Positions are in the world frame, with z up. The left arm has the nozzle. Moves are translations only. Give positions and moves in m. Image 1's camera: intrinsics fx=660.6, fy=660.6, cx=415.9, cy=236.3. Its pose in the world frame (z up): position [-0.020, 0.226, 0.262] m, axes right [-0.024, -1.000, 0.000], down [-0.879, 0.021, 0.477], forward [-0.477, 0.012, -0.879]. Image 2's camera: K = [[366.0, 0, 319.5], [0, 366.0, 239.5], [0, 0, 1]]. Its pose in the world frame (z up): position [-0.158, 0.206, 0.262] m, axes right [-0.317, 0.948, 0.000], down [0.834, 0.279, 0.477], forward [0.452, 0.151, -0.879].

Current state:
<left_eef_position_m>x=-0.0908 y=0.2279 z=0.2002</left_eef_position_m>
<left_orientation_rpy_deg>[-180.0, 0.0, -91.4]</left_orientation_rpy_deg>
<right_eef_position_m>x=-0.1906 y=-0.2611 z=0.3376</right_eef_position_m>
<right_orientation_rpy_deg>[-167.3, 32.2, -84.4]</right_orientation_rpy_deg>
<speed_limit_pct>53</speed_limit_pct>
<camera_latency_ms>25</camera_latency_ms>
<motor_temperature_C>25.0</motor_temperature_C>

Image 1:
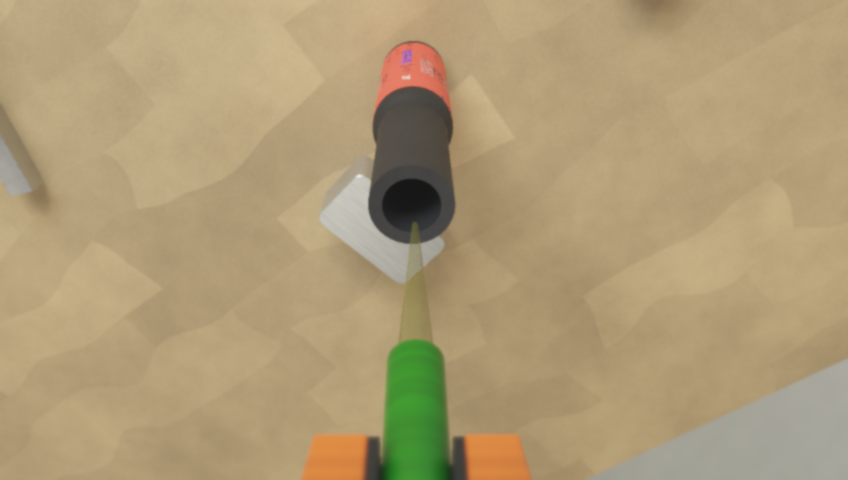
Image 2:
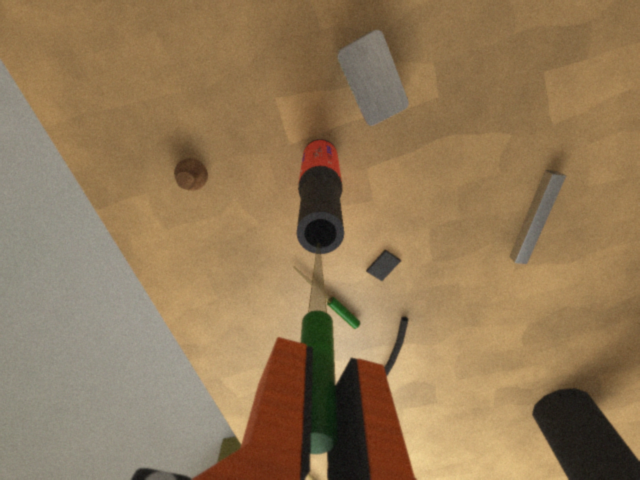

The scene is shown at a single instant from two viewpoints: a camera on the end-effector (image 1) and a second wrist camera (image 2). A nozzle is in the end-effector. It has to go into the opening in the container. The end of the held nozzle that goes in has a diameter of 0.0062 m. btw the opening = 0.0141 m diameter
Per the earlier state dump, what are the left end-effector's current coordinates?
x=-0.0908 y=0.2279 z=0.2002
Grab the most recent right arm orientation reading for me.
[-167.3, 32.2, -84.4]
